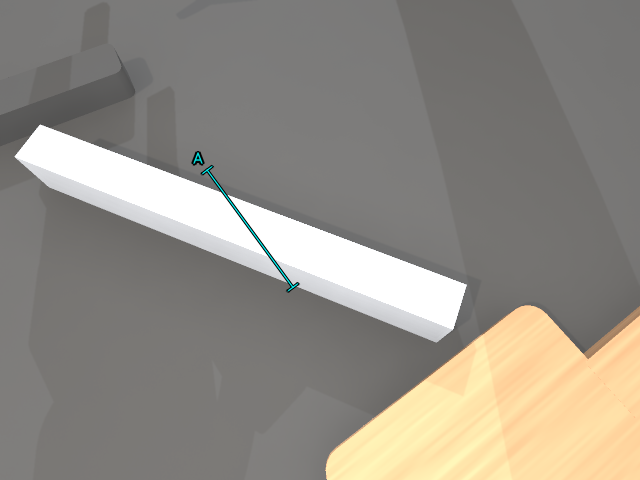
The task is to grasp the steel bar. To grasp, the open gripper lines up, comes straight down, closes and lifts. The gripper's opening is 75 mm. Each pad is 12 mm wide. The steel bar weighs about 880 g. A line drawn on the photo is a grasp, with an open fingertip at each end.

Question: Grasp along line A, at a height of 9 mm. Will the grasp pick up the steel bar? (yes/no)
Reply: no
